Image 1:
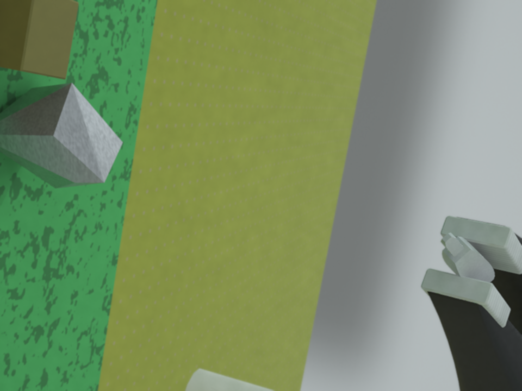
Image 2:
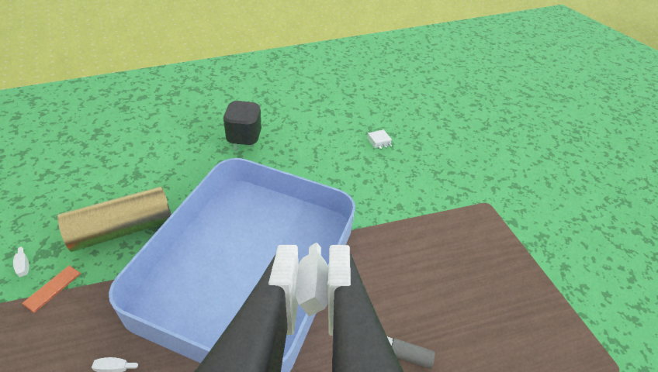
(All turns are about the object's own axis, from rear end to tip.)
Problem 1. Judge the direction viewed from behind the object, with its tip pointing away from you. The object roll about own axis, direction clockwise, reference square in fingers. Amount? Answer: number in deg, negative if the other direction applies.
-31

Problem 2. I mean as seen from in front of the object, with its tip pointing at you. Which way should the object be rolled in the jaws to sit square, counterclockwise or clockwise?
Counterclockwise

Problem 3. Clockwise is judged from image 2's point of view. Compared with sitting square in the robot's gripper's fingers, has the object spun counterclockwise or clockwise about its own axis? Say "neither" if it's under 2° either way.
Counterclockwise
